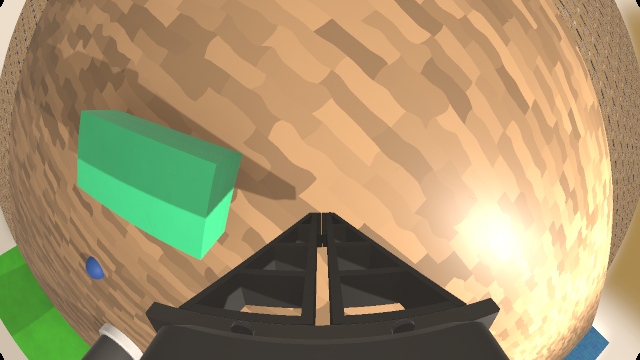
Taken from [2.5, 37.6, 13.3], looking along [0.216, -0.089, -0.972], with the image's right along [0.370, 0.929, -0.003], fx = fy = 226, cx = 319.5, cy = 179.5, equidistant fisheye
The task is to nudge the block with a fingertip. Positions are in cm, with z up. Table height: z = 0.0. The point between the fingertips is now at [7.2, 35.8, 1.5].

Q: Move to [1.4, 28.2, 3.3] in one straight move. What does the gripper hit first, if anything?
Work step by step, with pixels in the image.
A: Path of the gripper's tip: [321, 218] to [156, 180]
Height above the table: 1.5 cm to 3.3 cm
After 4.6 cm, a finger hits the block at [208, 202].
Answer: The block

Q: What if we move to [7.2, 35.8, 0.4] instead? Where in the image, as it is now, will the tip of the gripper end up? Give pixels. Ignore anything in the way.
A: [321, 211]

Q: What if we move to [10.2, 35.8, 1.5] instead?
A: [339, 259]

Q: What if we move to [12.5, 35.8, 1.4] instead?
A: [350, 283]
